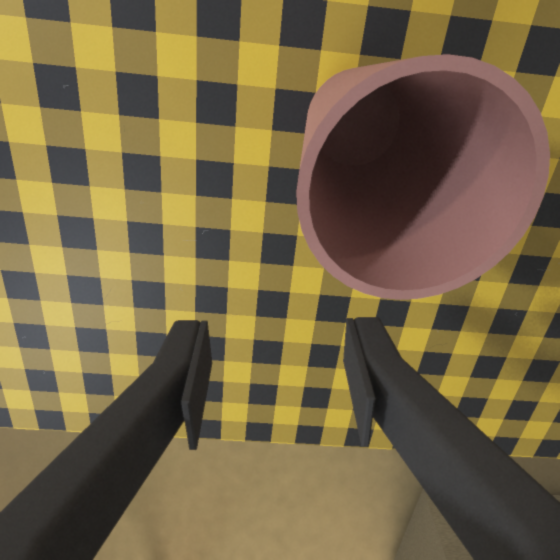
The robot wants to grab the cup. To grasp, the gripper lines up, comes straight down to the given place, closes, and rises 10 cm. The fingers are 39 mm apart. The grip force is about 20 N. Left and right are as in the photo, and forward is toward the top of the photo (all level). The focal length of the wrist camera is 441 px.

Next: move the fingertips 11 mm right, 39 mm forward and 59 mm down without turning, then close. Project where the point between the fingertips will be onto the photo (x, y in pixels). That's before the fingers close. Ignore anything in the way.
(306, 155)

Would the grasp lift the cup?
Yes.

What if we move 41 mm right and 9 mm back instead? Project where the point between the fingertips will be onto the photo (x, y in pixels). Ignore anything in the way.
(411, 364)

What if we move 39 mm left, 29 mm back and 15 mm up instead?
(144, 453)
